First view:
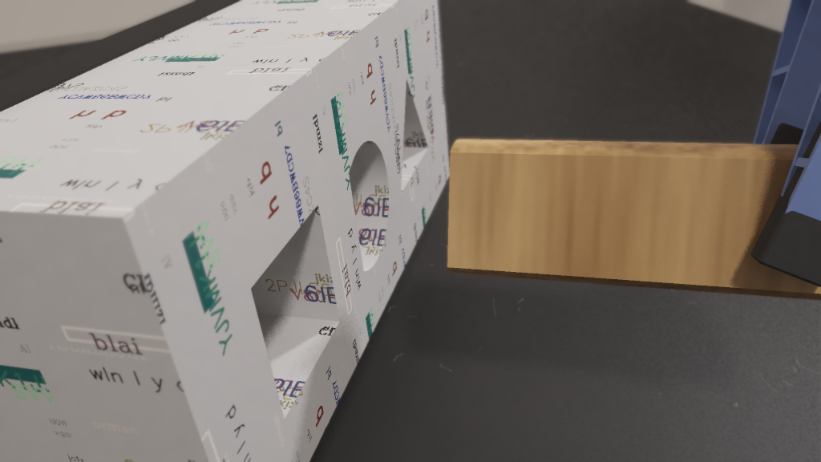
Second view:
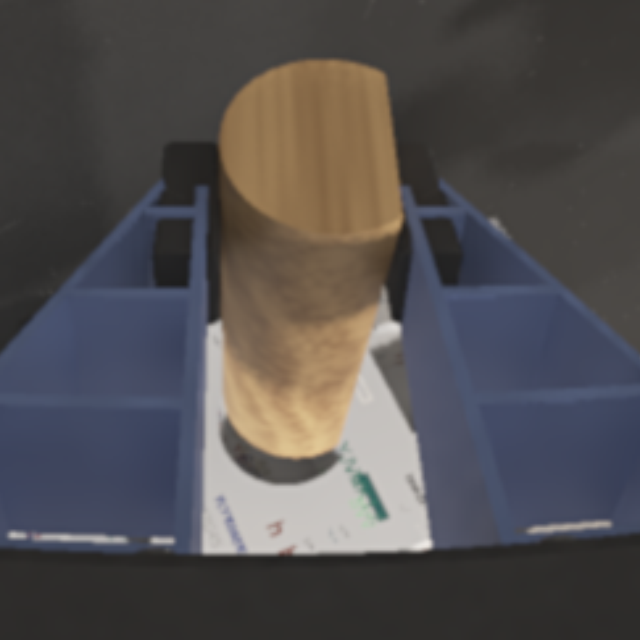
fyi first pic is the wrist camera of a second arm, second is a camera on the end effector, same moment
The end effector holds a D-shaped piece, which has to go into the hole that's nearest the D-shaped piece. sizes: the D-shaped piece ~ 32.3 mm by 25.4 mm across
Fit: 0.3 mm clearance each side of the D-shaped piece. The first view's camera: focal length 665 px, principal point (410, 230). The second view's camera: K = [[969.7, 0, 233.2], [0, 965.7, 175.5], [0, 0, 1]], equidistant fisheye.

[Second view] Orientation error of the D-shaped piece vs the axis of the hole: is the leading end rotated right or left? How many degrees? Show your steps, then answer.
Leading end at (294, 389)
50 mm back along its center line: (311, 279)
If it were straight, that would be at (310, 279)
The difference has a component of 1.2 px right
At about 5.58 px/mm, that's 1.2 / 5.58 = 0.2 mm
Its back end leans asin(0.2 / 50) = 0° that way
Final answer: 0 degrees
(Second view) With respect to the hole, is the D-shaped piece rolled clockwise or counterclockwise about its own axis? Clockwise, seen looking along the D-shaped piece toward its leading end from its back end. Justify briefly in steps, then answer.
Across its leading end, its midline runs from (238, 390) to (351, 389)
Matched to the hole, that would run from (242, 409) to (345, 370)
So it's rolled about 22° clockwise
Final answer: clockwise
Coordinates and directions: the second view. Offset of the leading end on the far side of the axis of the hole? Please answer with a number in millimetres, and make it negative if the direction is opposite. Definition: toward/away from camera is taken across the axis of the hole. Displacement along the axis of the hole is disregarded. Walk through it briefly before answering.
The second view: leading end at (294, 389), hole at (285, 422)
The first view: leading end at (457, 206), hole at (368, 206)
Let g be the gap along the axis, d the offset away from the second view's camera, and s the offset to the right in the second view
s ≈ 1.2 mm
In the second view it looks 7.7 mm out along the axis: 0.37 g + 0.93 d - 0.01 s = 7.7
In the first view it looks 21.3 mm out along the axis: 0.94 g - 0.01 d - 0.33 s = 21.3
Solving: g = 23.1 mm, d = -0.9 mm
Final answer: -0.9
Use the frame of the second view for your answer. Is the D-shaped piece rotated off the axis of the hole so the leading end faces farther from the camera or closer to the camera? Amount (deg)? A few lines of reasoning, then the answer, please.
If it were straight, the D-shaped piece would be seen about 24° from end-on
It's seen about 24° from end-on
Its back end leans 24 - 24 = 0°
Final answer: 0 degrees
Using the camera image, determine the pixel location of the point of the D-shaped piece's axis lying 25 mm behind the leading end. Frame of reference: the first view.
(563, 211)
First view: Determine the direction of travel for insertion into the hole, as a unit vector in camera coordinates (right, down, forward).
[-0.96, -0.05, 0.27]
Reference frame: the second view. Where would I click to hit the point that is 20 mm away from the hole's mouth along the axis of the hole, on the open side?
(289, 391)
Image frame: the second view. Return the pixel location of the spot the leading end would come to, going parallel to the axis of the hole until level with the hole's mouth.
(289, 426)
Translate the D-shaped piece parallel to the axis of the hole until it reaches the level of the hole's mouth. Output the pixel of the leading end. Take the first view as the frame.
(367, 202)
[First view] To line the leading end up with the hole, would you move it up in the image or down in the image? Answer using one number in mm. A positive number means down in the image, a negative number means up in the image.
0.9
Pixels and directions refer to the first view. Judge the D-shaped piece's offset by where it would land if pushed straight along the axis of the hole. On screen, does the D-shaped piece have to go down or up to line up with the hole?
Down
